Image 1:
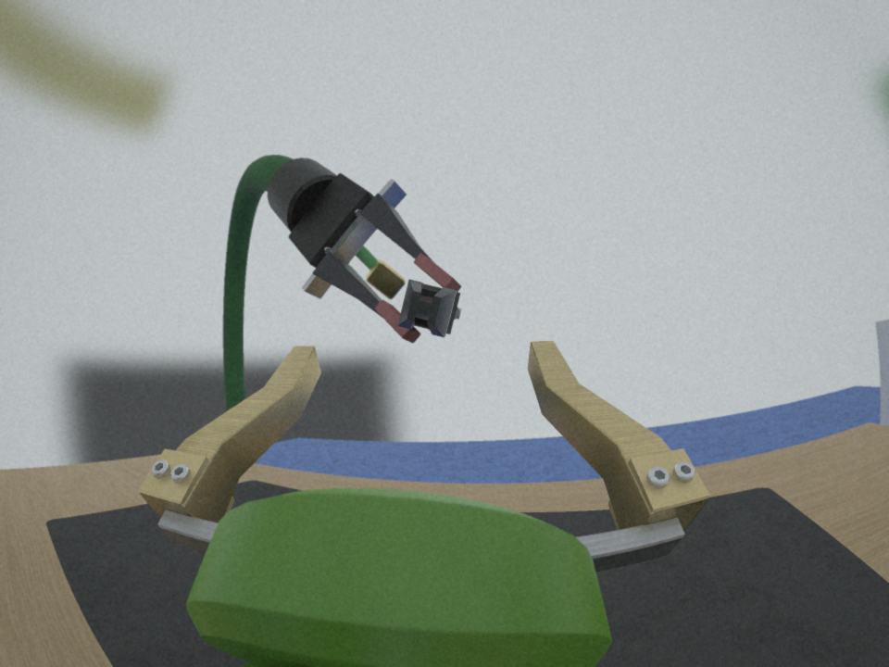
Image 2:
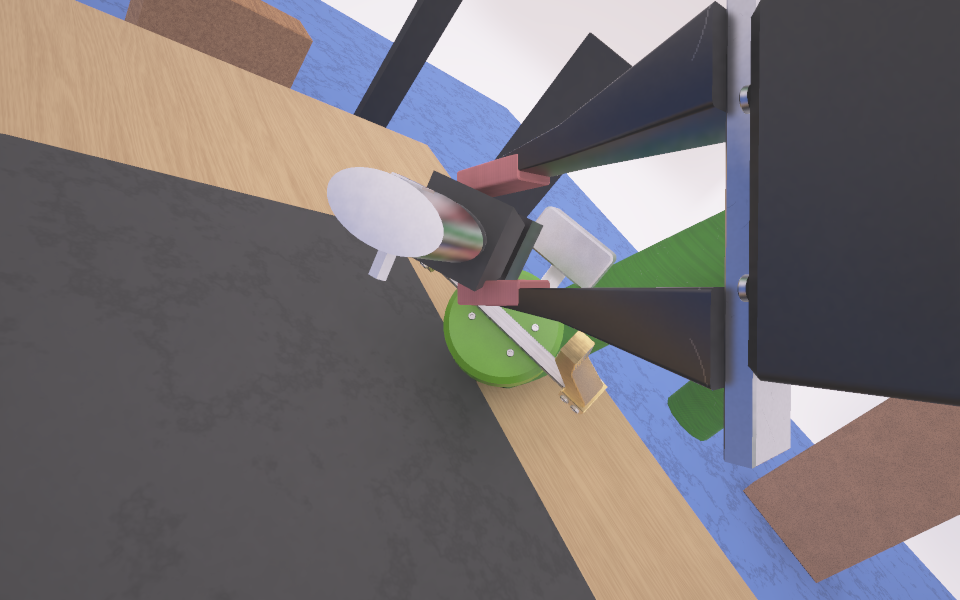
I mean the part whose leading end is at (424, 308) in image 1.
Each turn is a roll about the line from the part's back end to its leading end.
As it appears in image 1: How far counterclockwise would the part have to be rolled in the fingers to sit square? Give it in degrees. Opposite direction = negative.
-27

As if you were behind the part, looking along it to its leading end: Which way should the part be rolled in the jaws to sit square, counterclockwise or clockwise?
Counterclockwise

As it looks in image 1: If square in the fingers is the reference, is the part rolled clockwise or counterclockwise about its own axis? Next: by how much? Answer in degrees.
27° counterclockwise

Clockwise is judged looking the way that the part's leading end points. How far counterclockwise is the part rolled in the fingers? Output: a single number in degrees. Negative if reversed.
-27
